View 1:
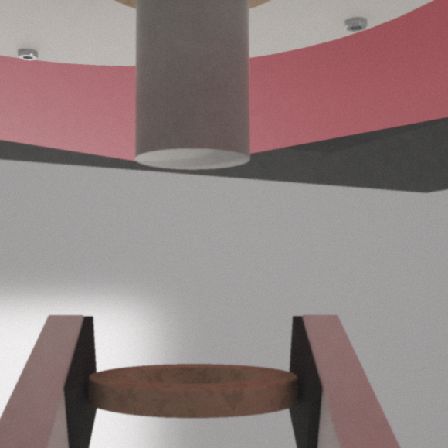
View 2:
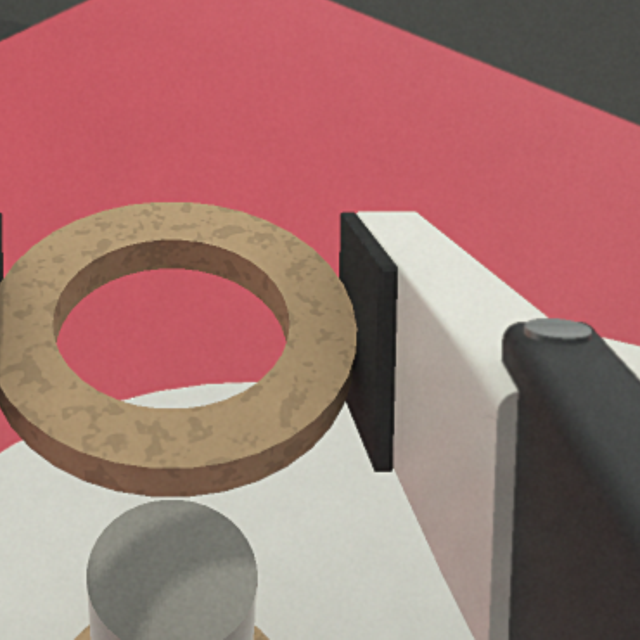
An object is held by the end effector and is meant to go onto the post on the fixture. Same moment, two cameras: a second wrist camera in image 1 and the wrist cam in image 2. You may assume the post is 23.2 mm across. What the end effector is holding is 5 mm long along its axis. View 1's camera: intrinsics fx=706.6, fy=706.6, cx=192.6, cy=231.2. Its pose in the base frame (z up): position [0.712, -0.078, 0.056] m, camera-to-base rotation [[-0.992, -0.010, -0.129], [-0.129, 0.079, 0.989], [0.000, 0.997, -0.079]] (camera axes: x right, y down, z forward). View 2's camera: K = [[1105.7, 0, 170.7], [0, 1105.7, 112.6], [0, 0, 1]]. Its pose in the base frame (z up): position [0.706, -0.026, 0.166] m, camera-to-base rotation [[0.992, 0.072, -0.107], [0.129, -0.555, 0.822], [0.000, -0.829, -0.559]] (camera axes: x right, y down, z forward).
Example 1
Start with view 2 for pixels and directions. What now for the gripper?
It's lined up and straight, so guide it straight on.
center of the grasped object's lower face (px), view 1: (193, 374)
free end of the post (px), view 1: (192, 159)
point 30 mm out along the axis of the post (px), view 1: (192, 309)
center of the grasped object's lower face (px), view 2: (171, 346)
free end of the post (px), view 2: (172, 572)
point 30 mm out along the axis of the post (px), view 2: (172, 422)
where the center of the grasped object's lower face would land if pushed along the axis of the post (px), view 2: (171, 571)
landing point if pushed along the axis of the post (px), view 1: (193, 159)
